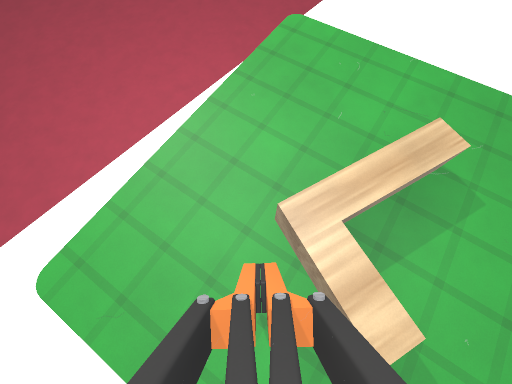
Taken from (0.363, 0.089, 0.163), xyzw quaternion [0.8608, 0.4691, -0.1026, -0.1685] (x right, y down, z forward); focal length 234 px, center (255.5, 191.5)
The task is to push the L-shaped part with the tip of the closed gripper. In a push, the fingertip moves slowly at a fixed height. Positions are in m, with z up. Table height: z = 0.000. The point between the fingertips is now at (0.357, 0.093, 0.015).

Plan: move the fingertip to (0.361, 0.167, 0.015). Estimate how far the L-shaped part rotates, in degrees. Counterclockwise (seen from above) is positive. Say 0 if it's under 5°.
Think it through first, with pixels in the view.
The push goes from (260, 275) to (359, 216).
In the view, it goes mostly right.
The center of mass is at (361, 215).
The push's line passes through the center of mass.
Pushing right, through the center of mass, slides it with almost no turn.
Answer: 0
